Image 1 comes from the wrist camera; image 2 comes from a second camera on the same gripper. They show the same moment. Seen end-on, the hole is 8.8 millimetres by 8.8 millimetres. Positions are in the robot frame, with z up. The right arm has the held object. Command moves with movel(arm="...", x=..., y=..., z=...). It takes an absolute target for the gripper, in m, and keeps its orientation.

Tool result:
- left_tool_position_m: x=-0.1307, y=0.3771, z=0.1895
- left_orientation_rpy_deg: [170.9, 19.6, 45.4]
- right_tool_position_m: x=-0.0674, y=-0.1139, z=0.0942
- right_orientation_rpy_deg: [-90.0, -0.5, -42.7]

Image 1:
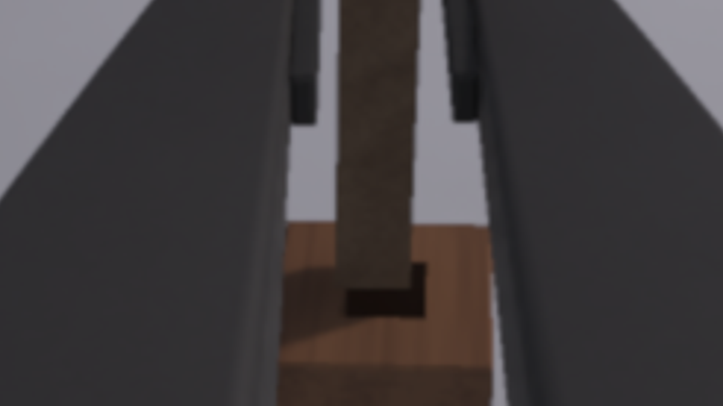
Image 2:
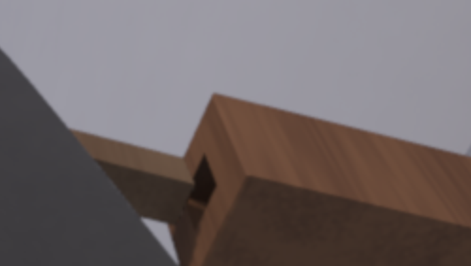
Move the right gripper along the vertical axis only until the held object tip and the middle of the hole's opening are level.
movel(arm="right", x=-0.0674, y=-0.1139, z=0.0920)
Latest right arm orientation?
[-90.0, -0.5, -42.7]
